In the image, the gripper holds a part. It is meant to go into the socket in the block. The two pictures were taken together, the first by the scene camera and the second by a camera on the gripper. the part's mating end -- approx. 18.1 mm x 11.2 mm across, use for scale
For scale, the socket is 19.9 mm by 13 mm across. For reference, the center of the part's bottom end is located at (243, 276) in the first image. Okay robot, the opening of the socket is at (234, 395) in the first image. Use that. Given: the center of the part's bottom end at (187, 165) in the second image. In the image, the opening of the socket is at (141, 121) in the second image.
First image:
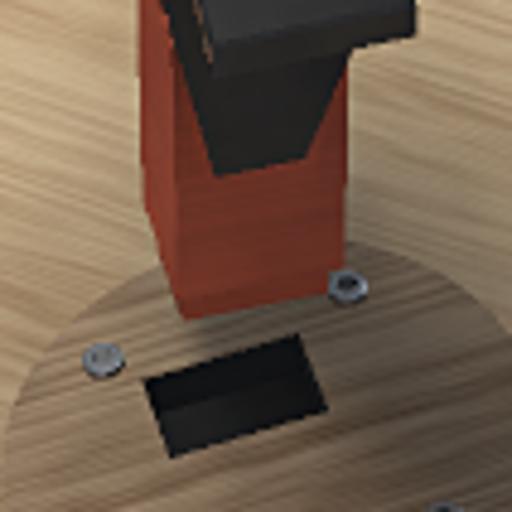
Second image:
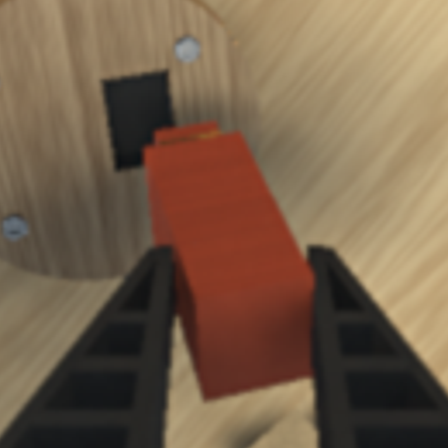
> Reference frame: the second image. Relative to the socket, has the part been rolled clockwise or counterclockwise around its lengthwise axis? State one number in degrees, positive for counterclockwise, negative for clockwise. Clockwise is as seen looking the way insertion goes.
-1.3

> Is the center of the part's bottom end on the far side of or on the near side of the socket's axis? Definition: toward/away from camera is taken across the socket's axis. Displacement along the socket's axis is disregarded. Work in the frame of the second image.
Far side

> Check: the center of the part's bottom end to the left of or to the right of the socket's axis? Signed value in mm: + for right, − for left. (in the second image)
5.4

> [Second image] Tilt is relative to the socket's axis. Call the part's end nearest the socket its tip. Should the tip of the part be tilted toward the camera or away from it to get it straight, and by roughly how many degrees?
Away from the camera, 6.8°
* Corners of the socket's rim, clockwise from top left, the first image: (141, 379), (298, 333), (329, 411), (169, 459)
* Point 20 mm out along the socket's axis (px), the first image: (216, 286)
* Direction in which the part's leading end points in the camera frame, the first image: [-0.01, 0.78, 0.63]
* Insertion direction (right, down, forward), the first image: [0.09, 0.73, 0.68]
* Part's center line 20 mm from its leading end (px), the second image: (212, 229)
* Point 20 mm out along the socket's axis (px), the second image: (156, 168)
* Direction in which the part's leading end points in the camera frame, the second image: [-0.26, -0.49, 0.83]
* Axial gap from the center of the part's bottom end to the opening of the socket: 13.0 mm
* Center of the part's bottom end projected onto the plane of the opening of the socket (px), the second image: (175, 136)
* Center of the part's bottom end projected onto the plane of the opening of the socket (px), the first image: (254, 347)

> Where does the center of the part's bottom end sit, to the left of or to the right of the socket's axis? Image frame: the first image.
Right

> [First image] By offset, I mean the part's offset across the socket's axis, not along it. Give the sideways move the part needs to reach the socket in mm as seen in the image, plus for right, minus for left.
-3.3 mm

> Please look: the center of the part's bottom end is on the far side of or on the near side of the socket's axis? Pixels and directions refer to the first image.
Far side
